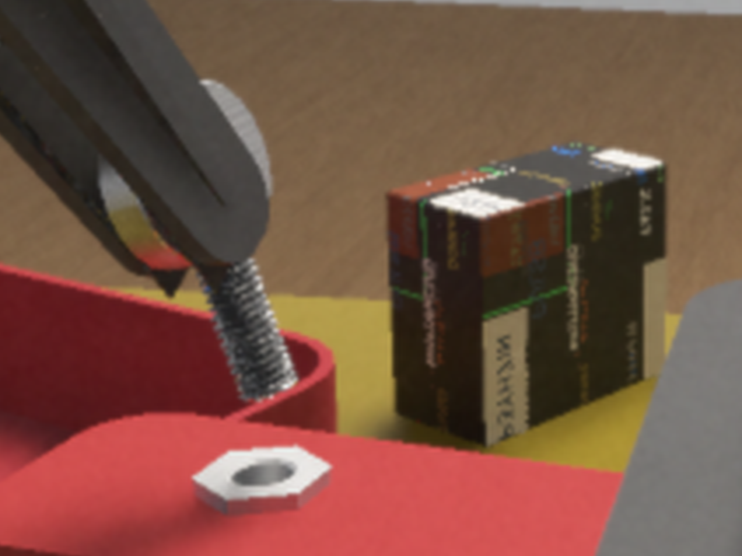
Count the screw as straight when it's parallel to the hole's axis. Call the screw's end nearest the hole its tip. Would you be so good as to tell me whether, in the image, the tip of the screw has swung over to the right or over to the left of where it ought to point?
It has swung 16° over to the right.
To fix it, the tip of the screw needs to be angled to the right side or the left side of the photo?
It needs to be angled to the left side.
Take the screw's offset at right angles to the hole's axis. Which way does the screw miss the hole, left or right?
right
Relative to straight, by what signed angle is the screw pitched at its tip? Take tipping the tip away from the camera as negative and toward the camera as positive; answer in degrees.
+8°
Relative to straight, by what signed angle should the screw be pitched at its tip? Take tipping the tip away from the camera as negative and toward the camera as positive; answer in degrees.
-8°
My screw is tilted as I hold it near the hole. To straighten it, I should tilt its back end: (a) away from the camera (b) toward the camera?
b
